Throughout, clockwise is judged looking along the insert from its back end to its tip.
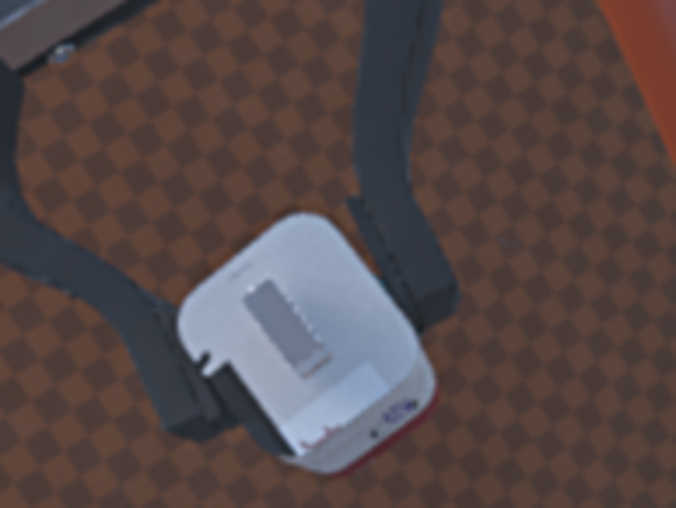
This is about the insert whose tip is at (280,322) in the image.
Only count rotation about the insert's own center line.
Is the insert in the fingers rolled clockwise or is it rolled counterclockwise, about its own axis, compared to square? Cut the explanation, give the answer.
Clockwise
